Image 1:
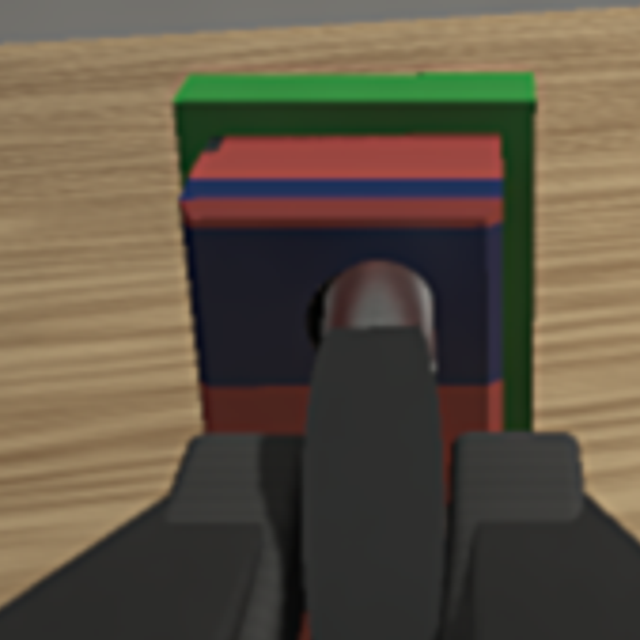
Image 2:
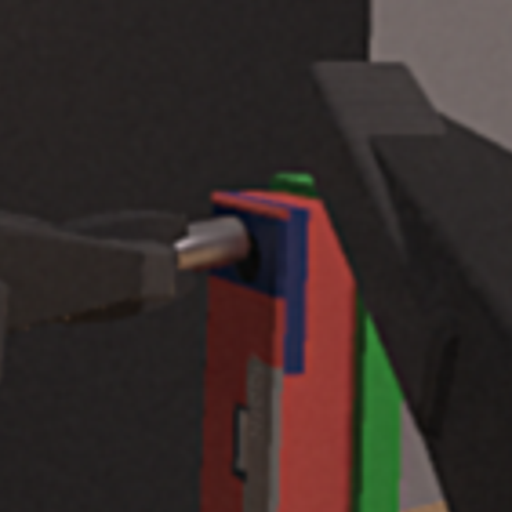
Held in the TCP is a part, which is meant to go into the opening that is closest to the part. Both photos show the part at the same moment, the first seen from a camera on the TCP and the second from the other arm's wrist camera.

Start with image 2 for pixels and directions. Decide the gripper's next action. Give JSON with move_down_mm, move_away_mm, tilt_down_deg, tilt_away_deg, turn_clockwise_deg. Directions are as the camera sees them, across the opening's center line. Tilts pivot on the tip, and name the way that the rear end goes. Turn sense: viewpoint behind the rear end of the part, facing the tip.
{"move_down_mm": 3.0, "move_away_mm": 1.9, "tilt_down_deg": -10, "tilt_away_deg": 2, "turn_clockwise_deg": 0}
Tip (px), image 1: (378, 303)
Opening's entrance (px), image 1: (364, 324)
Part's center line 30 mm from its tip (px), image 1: (379, 617)
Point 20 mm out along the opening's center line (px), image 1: (339, 467)
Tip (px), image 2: (235, 238)
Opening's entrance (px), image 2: (246, 257)
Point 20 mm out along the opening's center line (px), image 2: (143, 257)
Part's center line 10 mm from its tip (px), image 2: (186, 249)
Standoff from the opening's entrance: 3.3 mm
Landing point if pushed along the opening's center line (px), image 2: (251, 238)
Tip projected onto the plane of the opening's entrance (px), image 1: (381, 283)
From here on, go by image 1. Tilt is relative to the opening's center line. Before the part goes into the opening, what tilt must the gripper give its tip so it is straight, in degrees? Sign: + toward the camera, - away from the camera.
-8°
